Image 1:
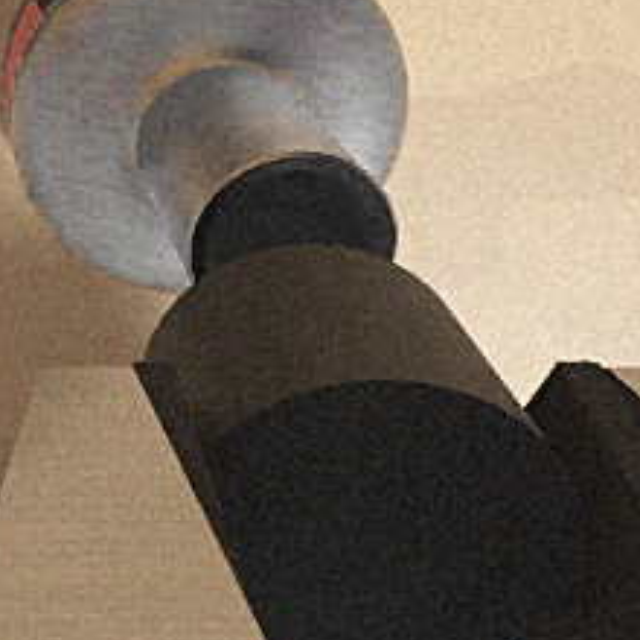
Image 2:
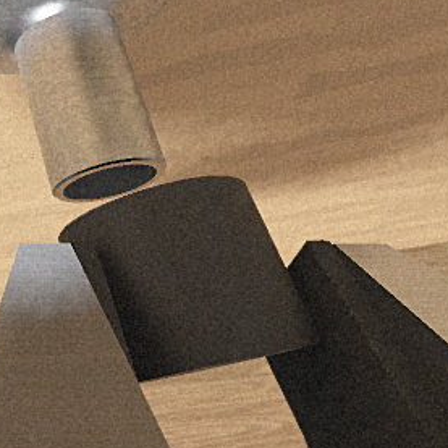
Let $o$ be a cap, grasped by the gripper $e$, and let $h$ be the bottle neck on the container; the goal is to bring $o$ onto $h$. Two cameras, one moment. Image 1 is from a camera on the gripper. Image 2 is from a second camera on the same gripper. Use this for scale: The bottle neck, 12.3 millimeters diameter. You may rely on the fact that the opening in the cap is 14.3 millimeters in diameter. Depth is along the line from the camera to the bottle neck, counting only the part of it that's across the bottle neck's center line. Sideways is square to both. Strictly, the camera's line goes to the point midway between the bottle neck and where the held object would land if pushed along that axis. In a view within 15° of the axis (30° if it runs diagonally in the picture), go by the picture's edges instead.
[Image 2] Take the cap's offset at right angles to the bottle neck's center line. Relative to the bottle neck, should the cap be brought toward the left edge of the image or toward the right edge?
It should be brought toward the left edge.
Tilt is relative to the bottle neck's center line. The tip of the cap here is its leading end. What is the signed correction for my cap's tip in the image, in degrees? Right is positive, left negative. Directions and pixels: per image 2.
3.5°
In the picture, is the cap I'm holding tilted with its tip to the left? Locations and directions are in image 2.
Yes
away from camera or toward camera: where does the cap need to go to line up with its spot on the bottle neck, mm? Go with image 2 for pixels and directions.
away from camera, 5.4 mm
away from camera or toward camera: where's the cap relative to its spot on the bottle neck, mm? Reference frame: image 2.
toward camera, 5.4 mm
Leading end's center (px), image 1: (299, 382)
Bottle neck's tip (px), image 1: (291, 248)
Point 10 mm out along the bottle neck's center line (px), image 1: (346, 327)
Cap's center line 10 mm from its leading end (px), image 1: (343, 486)
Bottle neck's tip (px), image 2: (108, 183)
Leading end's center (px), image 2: (147, 212)
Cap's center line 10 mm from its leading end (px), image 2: (188, 315)
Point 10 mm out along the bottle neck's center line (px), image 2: (136, 272)
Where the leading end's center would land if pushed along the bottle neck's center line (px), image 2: (130, 161)
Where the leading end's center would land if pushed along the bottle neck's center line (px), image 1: (273, 335)
